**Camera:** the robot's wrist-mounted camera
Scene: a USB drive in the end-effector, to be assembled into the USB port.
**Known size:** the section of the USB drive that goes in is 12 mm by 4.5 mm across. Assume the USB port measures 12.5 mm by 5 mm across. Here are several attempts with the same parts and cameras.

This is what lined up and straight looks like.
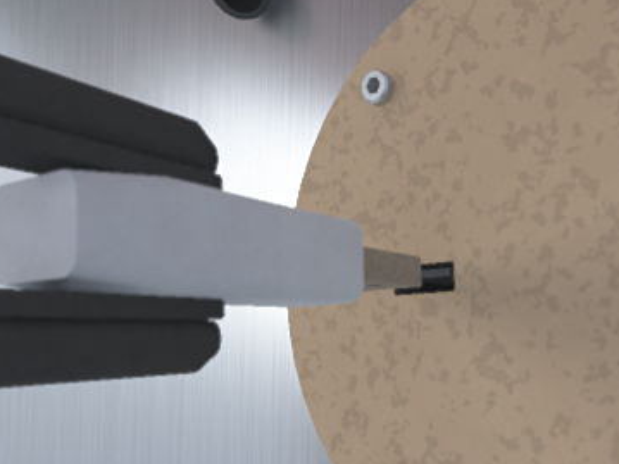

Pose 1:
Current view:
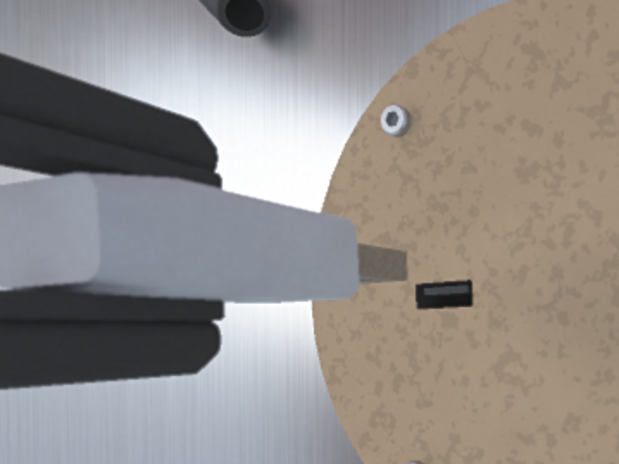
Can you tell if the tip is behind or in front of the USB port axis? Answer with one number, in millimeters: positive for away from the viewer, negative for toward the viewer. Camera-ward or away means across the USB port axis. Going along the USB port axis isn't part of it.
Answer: 0.4
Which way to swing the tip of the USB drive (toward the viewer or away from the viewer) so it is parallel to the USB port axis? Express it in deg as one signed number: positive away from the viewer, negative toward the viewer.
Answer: -3.3
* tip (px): (374, 268)
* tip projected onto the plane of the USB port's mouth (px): (442, 275)
